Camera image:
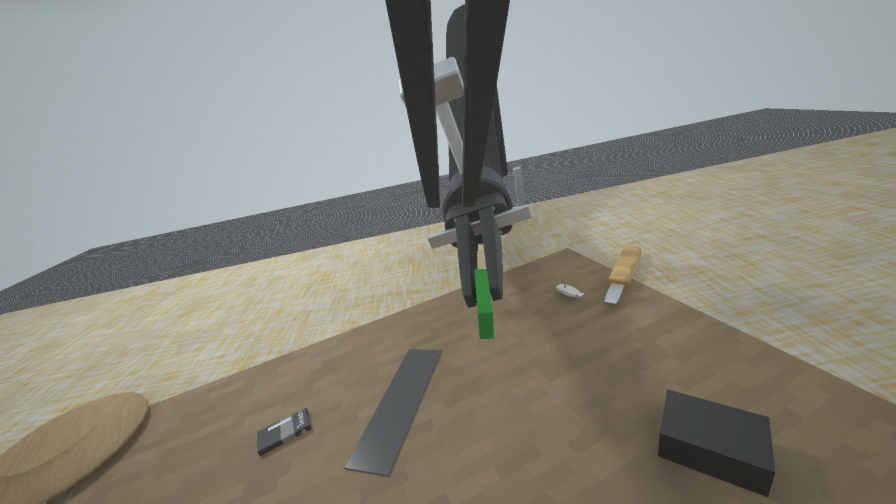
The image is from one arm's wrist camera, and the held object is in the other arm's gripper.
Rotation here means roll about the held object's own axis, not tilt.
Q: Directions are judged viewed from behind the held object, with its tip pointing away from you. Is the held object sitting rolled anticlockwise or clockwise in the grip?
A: Anticlockwise

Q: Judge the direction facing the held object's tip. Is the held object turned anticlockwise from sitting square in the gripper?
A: No
